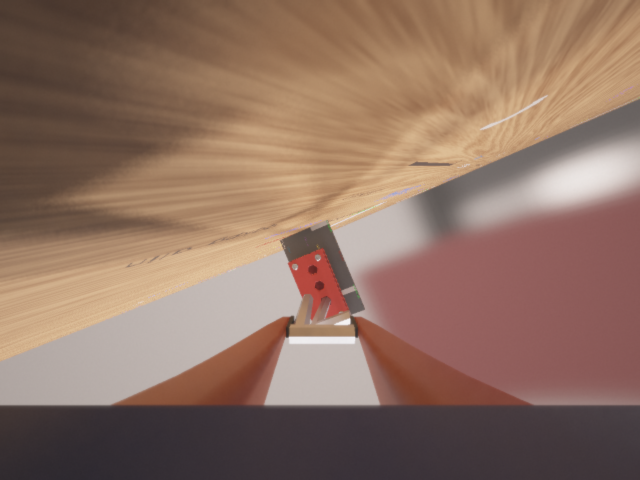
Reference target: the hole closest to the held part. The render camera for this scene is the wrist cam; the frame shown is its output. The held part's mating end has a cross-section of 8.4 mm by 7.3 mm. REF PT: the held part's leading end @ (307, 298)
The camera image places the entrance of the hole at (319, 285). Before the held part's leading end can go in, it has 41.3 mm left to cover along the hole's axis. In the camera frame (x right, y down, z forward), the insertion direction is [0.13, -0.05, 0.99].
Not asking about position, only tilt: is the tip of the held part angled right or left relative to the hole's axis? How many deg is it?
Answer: 7.5° left

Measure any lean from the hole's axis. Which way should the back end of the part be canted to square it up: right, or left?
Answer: It should be canted left.

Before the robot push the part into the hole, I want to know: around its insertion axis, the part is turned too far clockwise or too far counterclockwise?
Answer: Too far clockwise

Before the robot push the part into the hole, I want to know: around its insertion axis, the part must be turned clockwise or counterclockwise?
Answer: Counterclockwise
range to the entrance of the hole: 23.9 cm
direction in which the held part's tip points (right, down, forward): [0.00, 0.00, 1.00]
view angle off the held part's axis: 13.0°
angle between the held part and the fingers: 0.0°
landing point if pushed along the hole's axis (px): (316, 285)
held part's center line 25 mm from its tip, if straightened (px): (300, 309)
